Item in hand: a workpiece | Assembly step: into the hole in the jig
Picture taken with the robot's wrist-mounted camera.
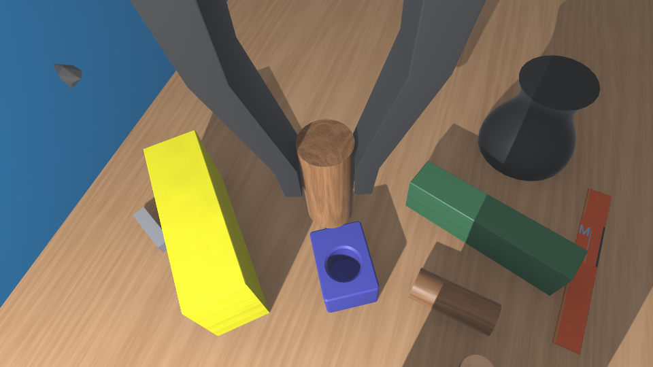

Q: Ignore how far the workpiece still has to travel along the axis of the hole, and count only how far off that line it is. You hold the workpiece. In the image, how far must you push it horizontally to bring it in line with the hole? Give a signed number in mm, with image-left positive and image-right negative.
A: -3.4 mm
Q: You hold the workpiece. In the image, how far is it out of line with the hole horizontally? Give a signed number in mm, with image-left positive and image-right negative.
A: +3.4 mm
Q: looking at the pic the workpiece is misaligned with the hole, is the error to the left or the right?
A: to the left
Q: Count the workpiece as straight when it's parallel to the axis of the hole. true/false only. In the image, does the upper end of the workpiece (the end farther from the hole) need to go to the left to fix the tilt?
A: true
